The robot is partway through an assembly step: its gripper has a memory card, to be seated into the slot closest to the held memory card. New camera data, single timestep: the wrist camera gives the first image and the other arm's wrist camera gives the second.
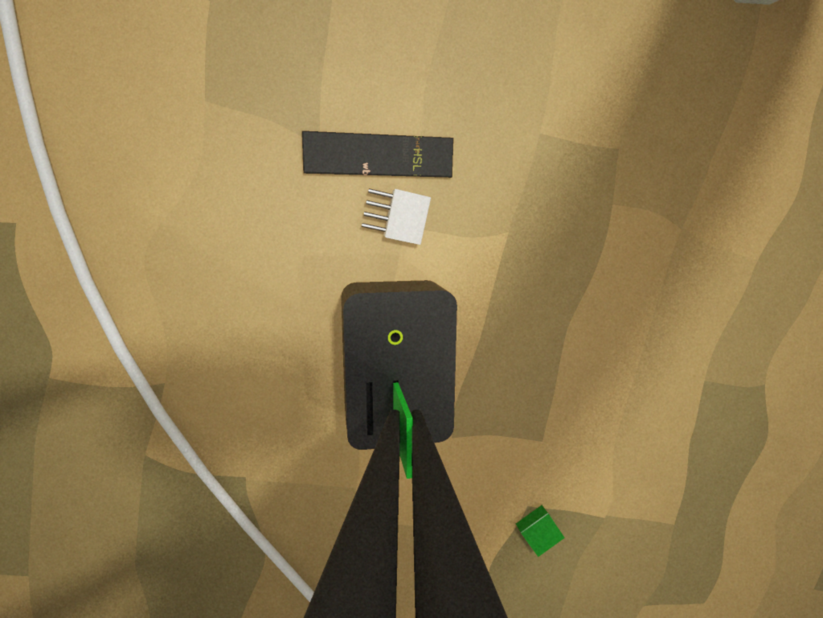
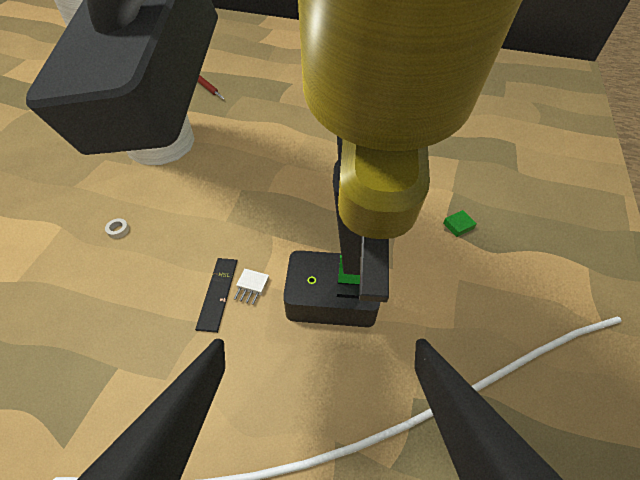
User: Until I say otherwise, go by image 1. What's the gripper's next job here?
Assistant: It's lined up and straight, so guide it straight in.
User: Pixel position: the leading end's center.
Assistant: [395, 408]
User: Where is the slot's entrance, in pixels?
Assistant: [395, 407]
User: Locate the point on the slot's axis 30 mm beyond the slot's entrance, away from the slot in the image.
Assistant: [408, 443]
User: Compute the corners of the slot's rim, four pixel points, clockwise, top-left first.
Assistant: [392, 380], [398, 380], [398, 432], [392, 433]
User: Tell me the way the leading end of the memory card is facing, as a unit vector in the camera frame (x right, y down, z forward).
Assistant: [-0.18, -0.21, 0.96]
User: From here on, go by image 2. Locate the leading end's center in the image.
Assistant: [354, 282]
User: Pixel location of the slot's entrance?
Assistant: [354, 283]
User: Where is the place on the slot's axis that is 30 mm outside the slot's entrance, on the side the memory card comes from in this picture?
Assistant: [357, 260]
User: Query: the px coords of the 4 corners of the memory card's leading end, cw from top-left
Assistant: [338, 280], [370, 282], [370, 285], [338, 282]
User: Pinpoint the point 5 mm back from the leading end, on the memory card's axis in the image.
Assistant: [354, 278]
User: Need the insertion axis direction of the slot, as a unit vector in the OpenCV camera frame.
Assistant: [-0.01, 0.61, 0.79]
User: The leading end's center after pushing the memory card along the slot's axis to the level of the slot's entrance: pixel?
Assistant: [354, 283]
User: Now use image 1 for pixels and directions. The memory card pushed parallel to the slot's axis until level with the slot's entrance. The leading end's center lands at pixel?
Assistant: [395, 407]
